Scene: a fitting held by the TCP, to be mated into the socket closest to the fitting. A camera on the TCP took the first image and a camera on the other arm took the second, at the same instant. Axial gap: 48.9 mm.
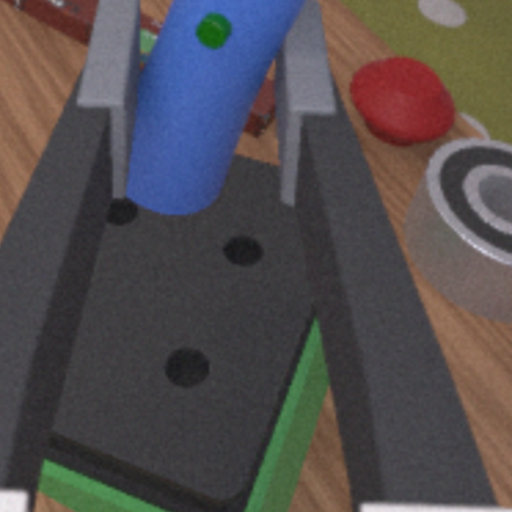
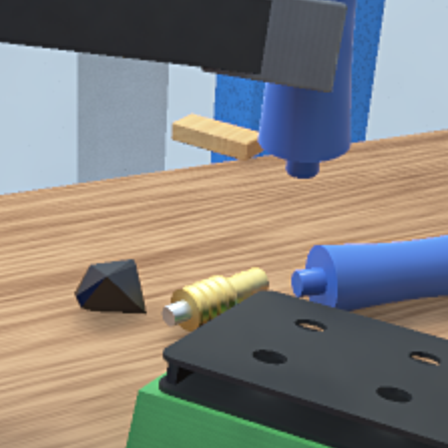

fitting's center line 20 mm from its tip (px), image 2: (307, 98)
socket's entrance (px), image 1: (187, 367)
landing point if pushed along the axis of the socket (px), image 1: (151, 364)
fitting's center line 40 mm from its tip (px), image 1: (218, 40)

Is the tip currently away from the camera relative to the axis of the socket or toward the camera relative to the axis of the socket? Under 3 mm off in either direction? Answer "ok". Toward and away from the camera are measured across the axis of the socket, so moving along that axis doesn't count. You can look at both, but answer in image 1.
ok

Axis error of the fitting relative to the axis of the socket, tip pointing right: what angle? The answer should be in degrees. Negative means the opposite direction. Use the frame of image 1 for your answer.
-17

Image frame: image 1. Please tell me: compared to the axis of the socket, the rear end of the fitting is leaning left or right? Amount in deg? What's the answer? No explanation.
right, 17°
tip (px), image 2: (302, 171)
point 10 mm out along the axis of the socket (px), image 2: (275, 321)
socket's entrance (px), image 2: (269, 356)
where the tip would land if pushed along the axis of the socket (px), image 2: (271, 347)
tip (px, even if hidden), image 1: (151, 190)

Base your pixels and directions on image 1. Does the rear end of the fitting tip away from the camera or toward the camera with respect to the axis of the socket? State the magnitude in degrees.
toward, 7°

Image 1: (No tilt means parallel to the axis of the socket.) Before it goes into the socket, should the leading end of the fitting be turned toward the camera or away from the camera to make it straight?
toward
